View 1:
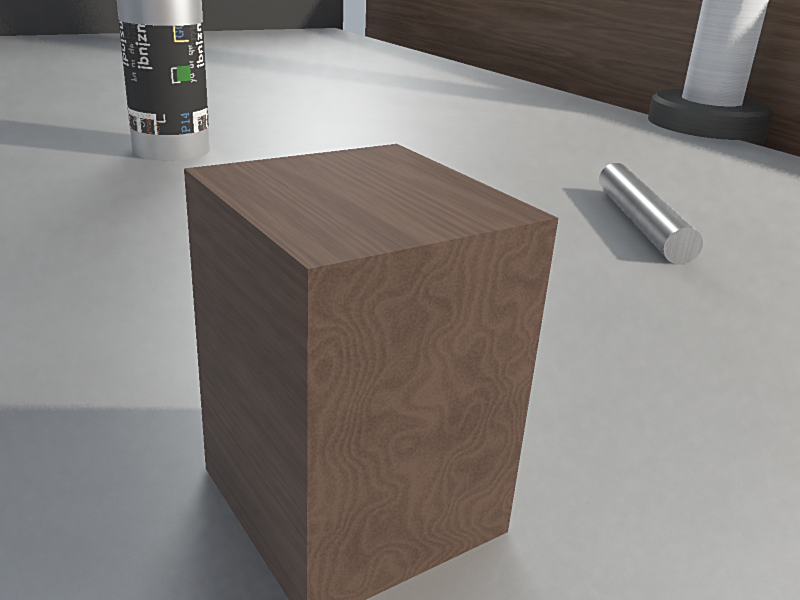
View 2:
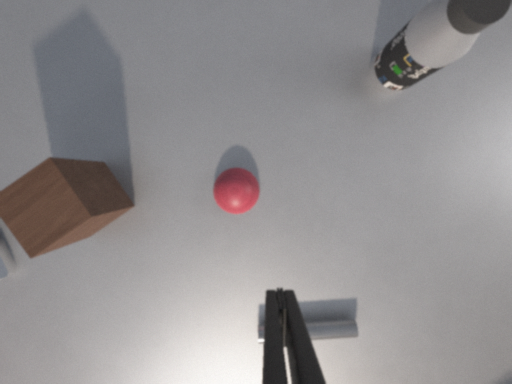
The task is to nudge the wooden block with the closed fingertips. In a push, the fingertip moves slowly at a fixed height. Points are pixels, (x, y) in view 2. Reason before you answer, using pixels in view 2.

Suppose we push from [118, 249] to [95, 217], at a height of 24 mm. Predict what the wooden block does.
Center of mass: [72, 203]
The line of the push goes through the center of mass.
That leaves almost no lever to turn it.
Answer: It slides along with almost no turn.
